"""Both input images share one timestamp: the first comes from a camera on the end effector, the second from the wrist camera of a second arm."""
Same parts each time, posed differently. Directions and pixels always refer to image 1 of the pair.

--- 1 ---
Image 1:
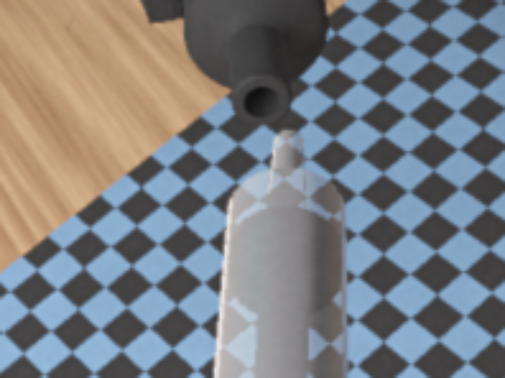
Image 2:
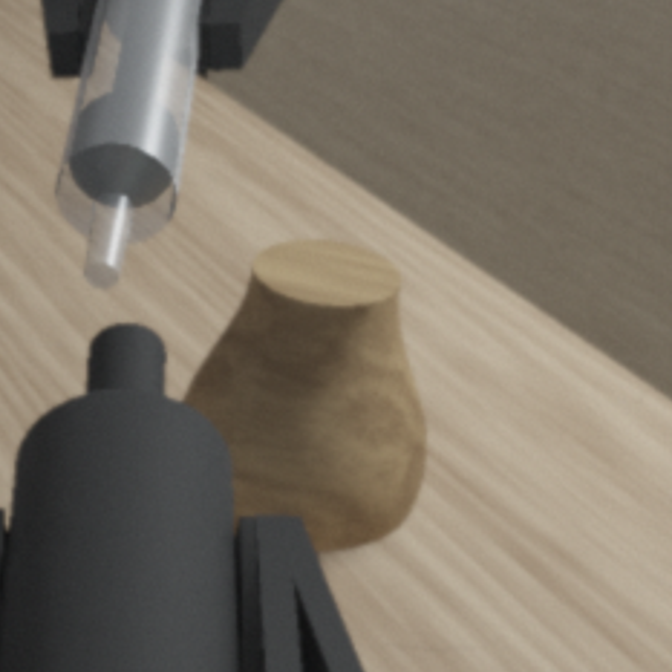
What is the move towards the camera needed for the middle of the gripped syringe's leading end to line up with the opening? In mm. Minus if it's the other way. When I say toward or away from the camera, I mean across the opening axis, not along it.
-1.3
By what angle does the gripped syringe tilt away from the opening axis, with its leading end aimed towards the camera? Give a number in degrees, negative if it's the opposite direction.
-1
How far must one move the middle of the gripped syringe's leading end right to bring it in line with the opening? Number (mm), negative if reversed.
-3.3

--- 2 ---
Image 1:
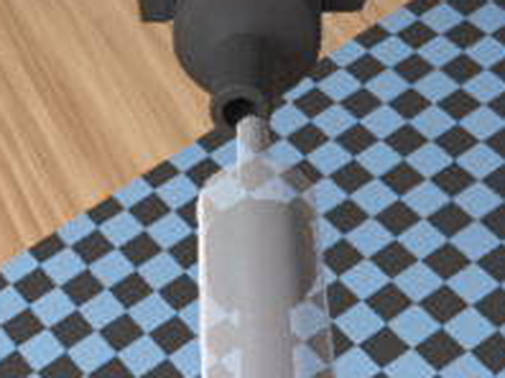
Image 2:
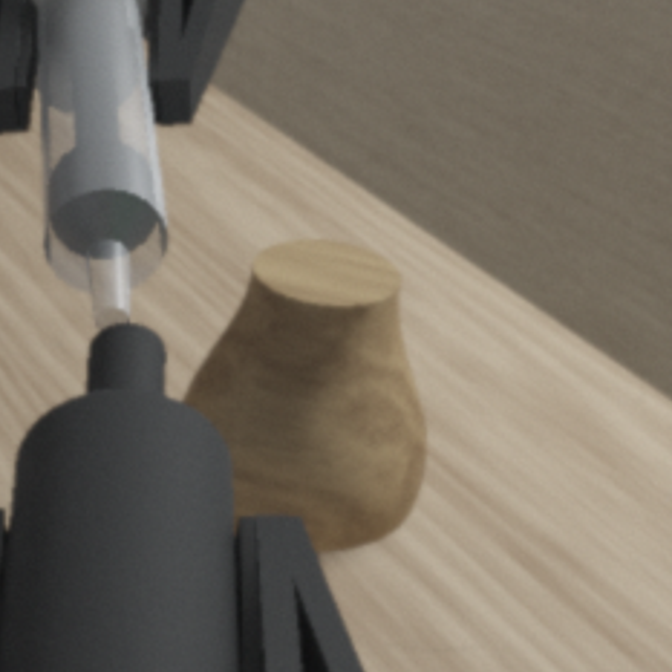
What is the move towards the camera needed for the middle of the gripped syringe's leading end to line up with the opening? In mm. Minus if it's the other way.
-0.8
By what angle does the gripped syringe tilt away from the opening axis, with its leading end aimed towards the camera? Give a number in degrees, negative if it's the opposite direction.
+2
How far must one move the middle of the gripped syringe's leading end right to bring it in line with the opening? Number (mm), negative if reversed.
-1.7

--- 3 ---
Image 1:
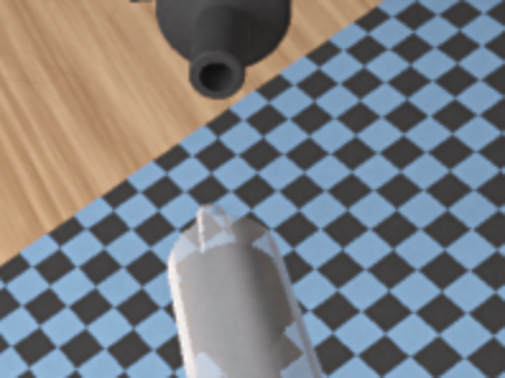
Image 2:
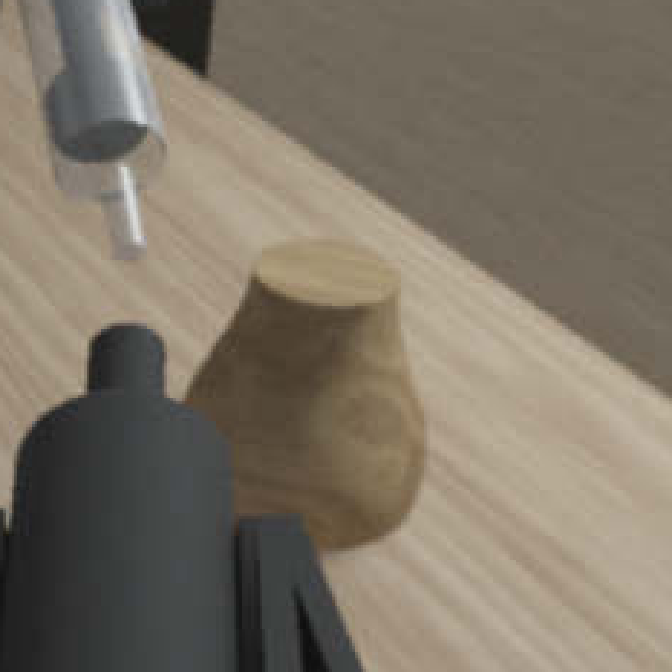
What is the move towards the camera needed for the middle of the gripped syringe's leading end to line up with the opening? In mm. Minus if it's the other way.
+6.1
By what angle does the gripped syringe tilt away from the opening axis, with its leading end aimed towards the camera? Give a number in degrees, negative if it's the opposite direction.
-15
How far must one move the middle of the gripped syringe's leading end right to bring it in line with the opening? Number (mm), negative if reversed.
-1.3

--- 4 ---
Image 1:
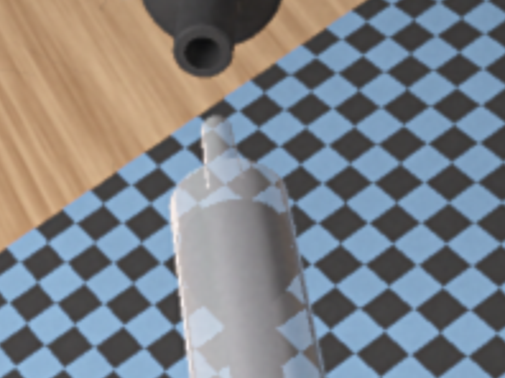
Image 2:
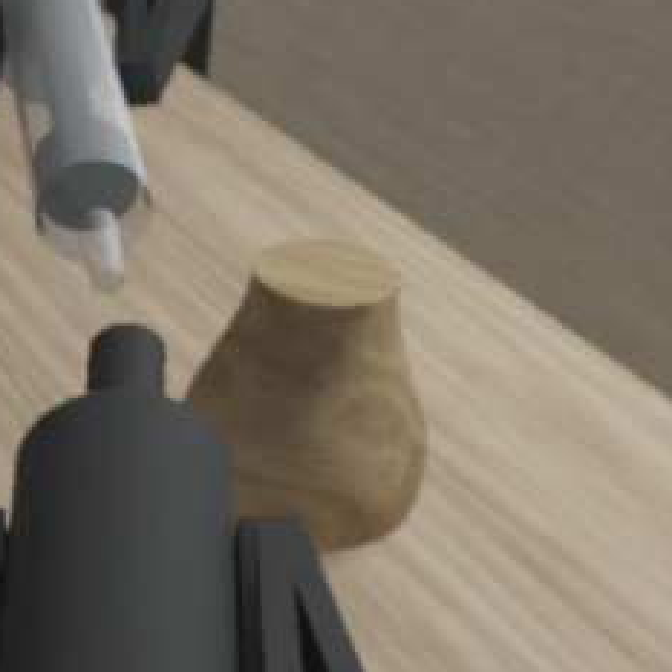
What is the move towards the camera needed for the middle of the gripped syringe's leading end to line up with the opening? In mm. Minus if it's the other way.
+1.8
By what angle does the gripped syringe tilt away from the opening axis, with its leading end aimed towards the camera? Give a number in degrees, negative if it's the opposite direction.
+2
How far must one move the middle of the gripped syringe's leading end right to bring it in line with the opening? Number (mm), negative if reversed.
-3.0

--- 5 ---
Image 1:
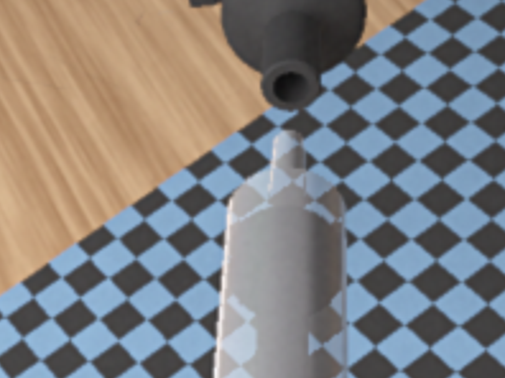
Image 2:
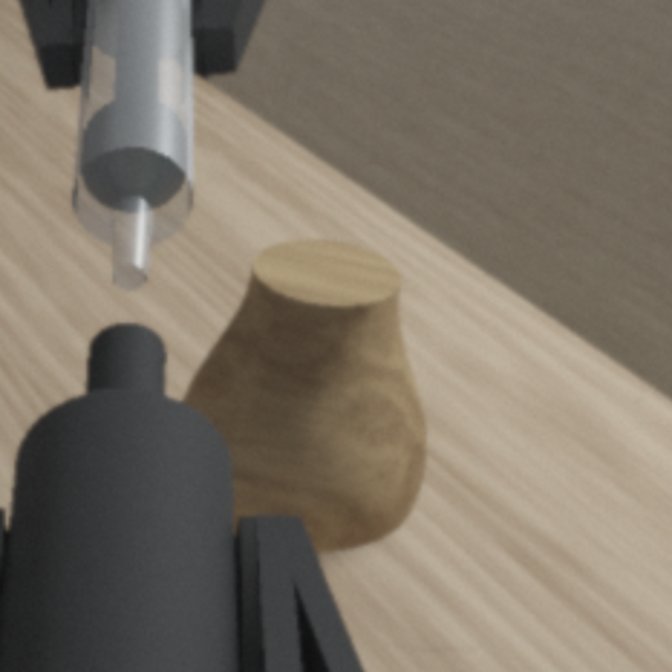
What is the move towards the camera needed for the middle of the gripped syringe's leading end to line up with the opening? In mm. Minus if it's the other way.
0.0
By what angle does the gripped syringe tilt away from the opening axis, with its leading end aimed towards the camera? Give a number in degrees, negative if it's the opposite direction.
0
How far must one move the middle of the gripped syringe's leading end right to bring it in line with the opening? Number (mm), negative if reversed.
0.0
